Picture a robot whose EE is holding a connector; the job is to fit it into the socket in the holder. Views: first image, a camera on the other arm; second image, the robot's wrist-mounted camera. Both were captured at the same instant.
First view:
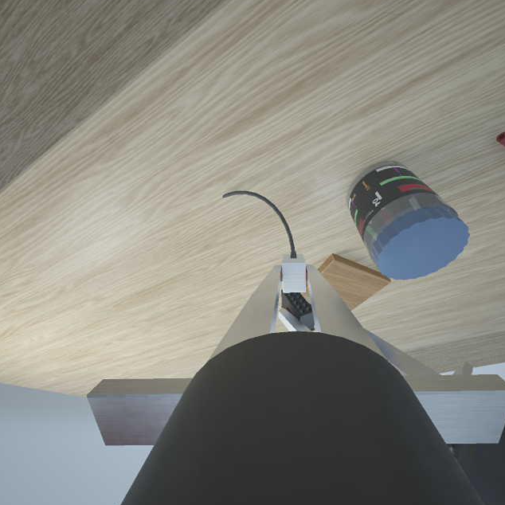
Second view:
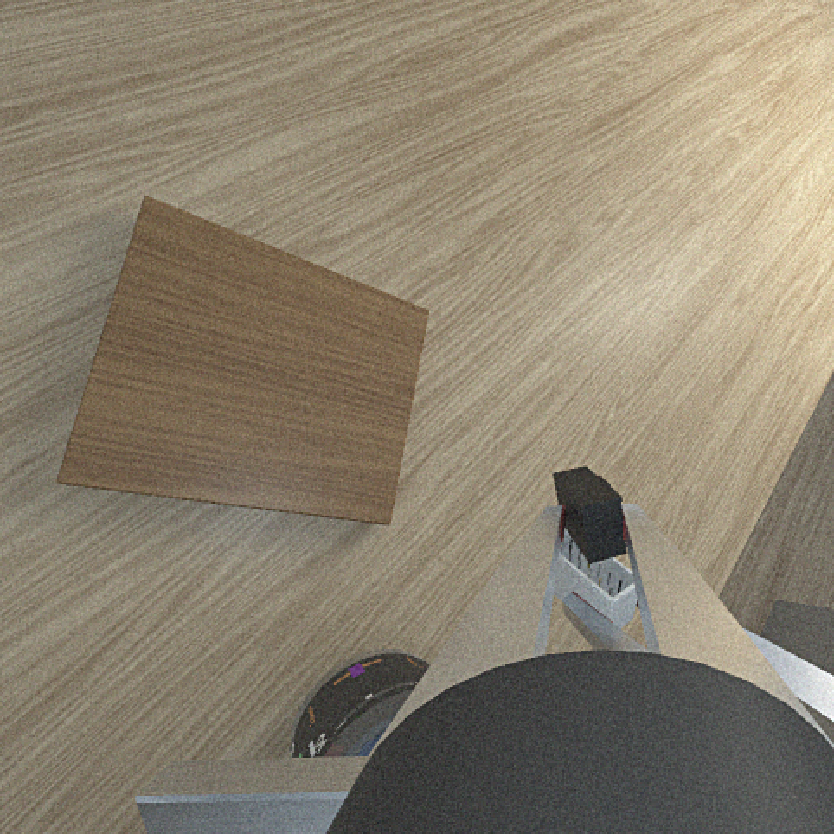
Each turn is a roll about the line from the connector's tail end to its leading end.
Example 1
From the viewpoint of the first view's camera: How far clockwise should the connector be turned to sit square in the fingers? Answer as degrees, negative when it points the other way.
-18
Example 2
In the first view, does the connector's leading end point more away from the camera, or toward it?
Toward
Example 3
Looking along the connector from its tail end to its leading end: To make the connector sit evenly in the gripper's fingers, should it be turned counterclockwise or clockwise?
Clockwise
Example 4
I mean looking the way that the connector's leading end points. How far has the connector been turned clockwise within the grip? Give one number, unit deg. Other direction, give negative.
-18
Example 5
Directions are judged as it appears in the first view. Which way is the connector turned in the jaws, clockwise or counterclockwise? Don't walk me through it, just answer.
Clockwise
